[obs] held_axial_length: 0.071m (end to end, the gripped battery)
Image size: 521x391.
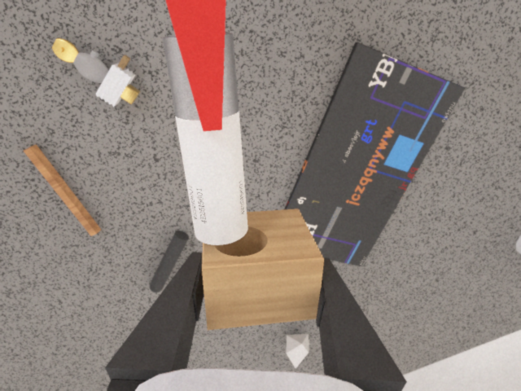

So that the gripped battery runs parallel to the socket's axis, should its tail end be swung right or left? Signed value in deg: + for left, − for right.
-3
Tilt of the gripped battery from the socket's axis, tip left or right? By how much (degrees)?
Right, 3°
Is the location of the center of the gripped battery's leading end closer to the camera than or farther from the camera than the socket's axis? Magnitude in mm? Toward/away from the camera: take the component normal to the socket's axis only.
Closer, 0.1 mm
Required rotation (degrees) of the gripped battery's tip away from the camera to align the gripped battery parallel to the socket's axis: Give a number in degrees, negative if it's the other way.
-1
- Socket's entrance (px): x=240, y=240
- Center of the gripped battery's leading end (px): x=221, y=230
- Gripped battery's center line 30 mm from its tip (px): x=213, y=159
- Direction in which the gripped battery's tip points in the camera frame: [0.05, 0.89, 0.46]
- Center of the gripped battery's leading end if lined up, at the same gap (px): x=240, y=229
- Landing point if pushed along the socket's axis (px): x=222, y=241
